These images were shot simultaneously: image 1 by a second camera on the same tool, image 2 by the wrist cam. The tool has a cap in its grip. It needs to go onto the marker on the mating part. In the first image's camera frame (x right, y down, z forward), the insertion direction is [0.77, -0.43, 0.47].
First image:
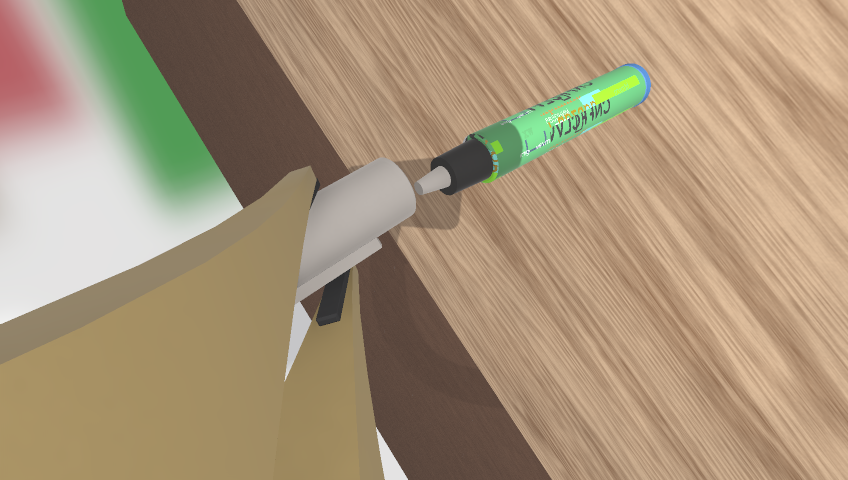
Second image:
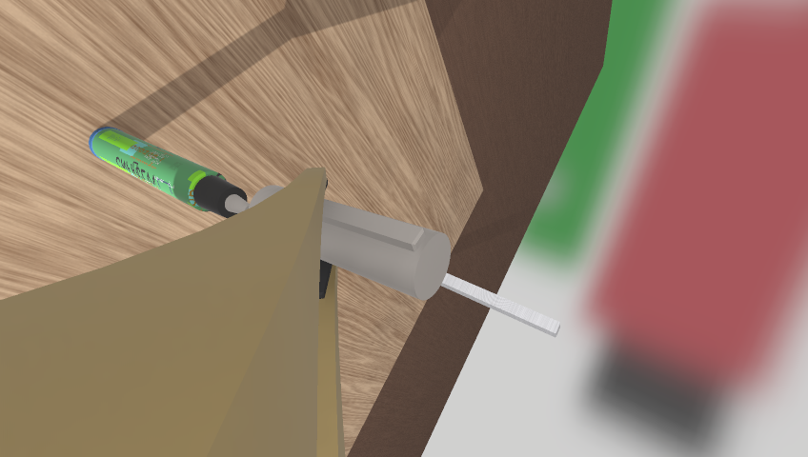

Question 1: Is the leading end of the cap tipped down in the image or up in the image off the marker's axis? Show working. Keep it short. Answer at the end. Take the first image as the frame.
Leading end at x=395, y=186
20 mm back along its center line: x=321, y=230
If it were straight, that would be at x=318, y=223
The difference has a component of 8.1 px down in the image
At about 4.85 px/mm, that's 8.1 / 4.85 = 1.7 mm
Its back end leans asin(1.7 / 20) = 5° that way, so its leading end points up in the image
Answer: Up
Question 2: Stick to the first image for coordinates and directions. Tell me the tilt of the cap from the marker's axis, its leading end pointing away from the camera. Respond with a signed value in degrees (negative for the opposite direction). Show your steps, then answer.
If it were straight, the cap would be seen about 62° from end-on
It's seen about 64° from end-on
Its back end leans 64 - 62 = 2° farther from the camera, so its leading end points closer to the camera
Answer: -2
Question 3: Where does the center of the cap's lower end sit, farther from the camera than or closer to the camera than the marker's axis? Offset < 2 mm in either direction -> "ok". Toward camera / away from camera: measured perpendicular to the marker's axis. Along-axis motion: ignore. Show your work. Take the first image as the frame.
The first image: leading end at x=395, y=186, marker at x=418, y=188
The second image: leading end at x=270, y=210, marker at x=249, y=210
Let g be the gap along the axis, d the offset away from the first image's camera, and s the offset downward in the first image
s ≈ -2.6 mm
In the first image it looks 4.5 mm out along the axis: 0.86 g + 0.51 d + 0.01 s = 4.5
In the second image it looks -2.6 mm across the axis (down is positive): -0.91 d - 0.41 s = -2.6
Solving: g = 2.9 mm, d = 4.0 mm
Answer: Farther
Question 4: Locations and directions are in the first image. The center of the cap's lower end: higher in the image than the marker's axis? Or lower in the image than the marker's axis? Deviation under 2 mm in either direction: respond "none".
Higher
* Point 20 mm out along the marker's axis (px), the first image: x=342, y=225
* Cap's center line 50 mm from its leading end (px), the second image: x=418, y=261
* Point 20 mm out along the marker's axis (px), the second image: x=299, y=234
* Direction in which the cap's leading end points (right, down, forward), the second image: [-0.82, -0.24, 0.52]
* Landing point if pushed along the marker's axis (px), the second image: x=263, y=207
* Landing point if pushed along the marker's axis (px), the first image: x=405, y=182
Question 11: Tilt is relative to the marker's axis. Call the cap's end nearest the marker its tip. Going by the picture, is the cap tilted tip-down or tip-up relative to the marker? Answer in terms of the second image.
tip-down
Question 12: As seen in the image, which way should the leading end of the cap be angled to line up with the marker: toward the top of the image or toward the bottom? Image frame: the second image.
top
